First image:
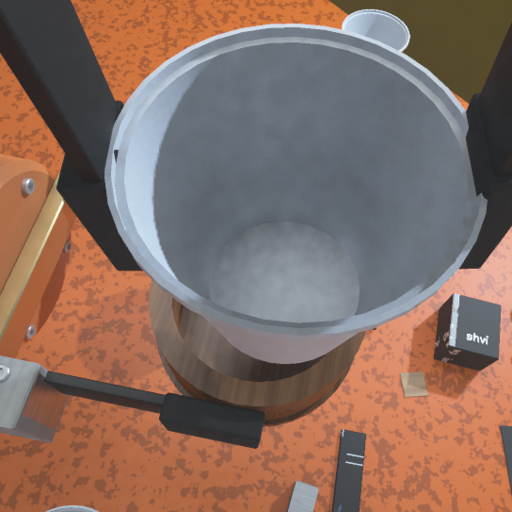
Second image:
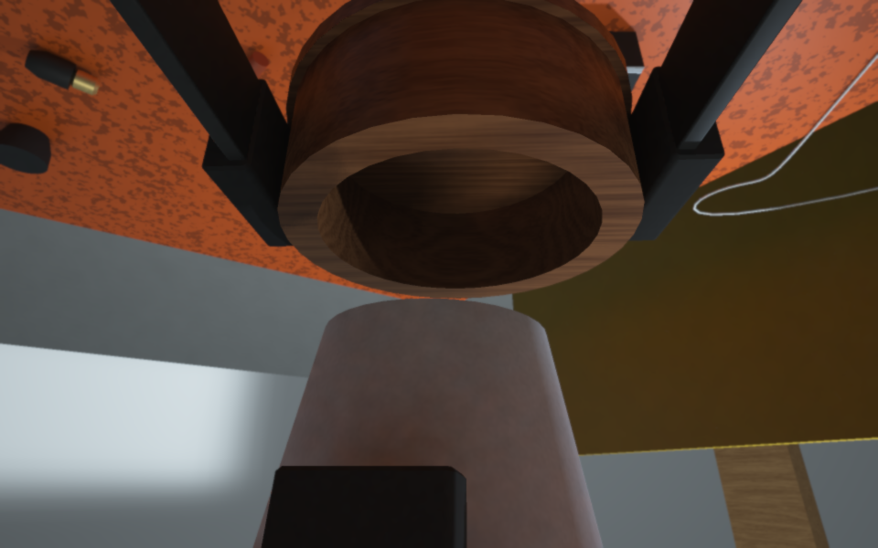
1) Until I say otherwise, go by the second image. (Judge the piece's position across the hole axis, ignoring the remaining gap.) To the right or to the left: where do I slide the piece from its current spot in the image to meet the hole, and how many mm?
To the right, 4 mm
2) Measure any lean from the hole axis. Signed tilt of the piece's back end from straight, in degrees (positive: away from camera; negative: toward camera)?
-1.9°
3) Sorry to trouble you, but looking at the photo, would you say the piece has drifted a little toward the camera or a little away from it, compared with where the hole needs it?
away
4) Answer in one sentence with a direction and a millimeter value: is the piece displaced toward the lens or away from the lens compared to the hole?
It is displaced 7 mm away from the lens.
